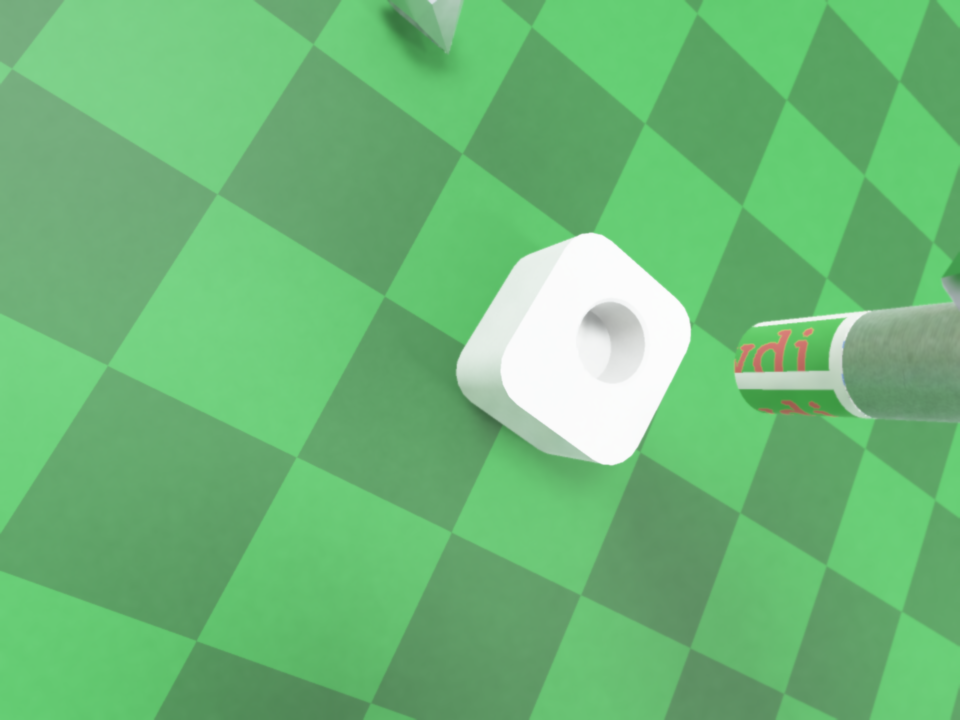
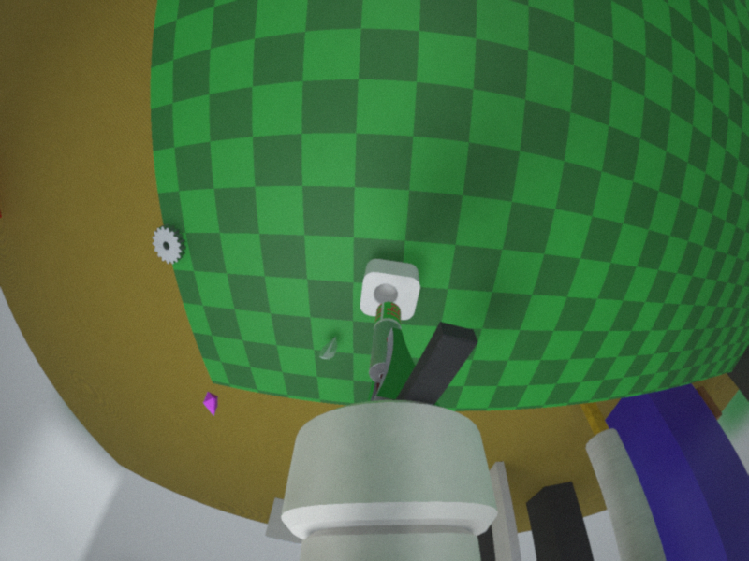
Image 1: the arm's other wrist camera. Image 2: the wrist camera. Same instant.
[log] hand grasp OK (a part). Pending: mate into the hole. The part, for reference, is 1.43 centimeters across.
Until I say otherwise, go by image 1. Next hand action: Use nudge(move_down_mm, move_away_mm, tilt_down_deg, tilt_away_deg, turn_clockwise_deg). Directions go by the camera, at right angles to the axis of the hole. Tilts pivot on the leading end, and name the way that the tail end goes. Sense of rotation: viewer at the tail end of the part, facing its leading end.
nudge(-6.1, -5.5, 0, 0, 0)
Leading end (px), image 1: (766, 367)
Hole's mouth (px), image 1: (614, 342)
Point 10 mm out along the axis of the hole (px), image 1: (646, 339)
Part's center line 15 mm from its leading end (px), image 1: (855, 365)
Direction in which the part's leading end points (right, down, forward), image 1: [-0.41, 0.03, 0.91]
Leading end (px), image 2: (388, 311)
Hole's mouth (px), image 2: (385, 294)
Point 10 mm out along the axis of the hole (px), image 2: (385, 302)
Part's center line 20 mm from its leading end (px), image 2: (387, 333)
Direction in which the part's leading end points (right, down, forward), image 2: [0.06, -0.48, 0.88]
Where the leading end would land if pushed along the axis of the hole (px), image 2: (390, 284)
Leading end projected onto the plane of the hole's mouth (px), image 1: (638, 371)
